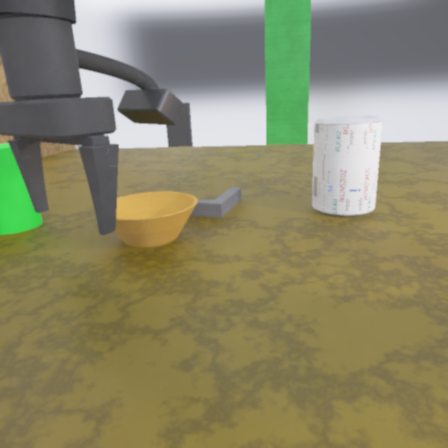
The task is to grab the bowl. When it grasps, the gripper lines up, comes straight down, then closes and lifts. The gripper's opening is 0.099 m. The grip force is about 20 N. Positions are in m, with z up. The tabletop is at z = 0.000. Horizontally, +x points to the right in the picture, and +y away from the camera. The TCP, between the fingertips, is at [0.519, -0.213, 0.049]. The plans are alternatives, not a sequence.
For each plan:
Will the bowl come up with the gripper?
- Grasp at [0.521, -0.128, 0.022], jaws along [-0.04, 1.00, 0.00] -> No.
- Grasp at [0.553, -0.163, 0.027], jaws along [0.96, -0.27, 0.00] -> No.
